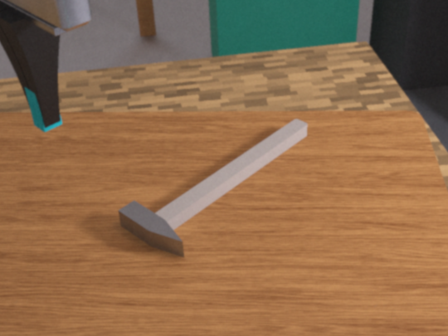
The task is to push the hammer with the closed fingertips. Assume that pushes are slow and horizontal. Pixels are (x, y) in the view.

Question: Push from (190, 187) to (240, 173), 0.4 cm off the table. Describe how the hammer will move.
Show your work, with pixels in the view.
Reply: In the view, it goes mostly right.
The center of mass is at (164, 217). Projected to the push's height, it's at (164, 222).
The push's line passes above the center of mass.
Pushing right, above the center of mass, turns it clockwise.
Answer: It slides, and turns clockwise by about 10° (seen from above).
